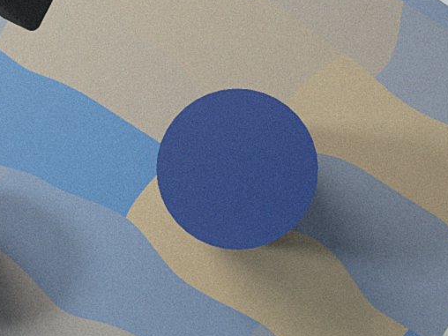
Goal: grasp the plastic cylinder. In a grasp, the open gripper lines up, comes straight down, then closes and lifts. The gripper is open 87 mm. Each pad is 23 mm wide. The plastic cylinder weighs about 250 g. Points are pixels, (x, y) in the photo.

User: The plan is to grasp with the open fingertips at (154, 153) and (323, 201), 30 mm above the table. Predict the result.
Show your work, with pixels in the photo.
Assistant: Way in: clear.
The fingers overlap it by 49 mm from their tips.
Width at the pads: 66 mm
Once gripped, the pads press on it head-on.
Weight: about 250 g
Center of mass: (238, 175), 1 mm horizontally from the middle of where it's gripped
The pads can hold that.
Answer: It's held firmly, and lifts cleanly.
